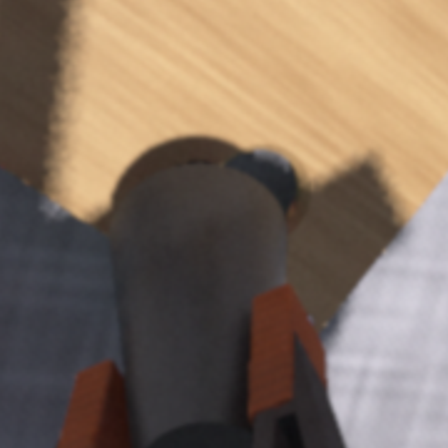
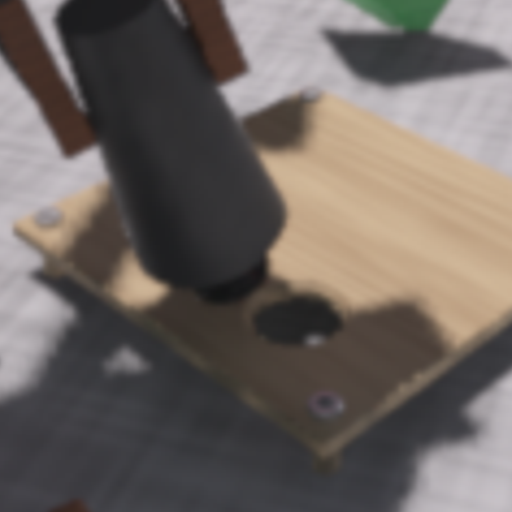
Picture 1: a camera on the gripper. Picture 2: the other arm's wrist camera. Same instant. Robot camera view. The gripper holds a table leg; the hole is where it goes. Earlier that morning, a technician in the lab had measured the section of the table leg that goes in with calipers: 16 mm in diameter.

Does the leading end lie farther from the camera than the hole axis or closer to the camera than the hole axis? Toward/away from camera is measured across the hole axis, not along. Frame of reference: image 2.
farther
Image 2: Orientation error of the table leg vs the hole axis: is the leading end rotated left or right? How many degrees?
right, 15°
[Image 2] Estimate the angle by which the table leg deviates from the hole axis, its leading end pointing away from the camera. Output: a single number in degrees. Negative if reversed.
+8
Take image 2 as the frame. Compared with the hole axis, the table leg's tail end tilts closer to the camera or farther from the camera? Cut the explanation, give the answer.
closer
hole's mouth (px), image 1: x=257, y=197
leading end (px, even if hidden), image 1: x=197, y=197
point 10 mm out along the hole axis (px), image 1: x=275, y=219
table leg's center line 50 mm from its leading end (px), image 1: x=203, y=400
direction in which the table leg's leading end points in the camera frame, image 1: [-0.07, -0.42, 0.90]
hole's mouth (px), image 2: x=297, y=311
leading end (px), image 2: x=232, y=275
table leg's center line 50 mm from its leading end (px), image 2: x=137, y=69
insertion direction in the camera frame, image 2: [-0.01, 0.87, 0.49]
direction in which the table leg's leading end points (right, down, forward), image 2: [0.23, 0.76, 0.61]
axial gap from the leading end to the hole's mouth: 5.1 mm
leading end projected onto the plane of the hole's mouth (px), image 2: x=234, y=297
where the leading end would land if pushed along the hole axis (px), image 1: x=189, y=187
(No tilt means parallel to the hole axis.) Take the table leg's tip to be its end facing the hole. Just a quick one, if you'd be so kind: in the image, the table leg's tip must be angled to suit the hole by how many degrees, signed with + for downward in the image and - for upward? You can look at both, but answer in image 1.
+10°
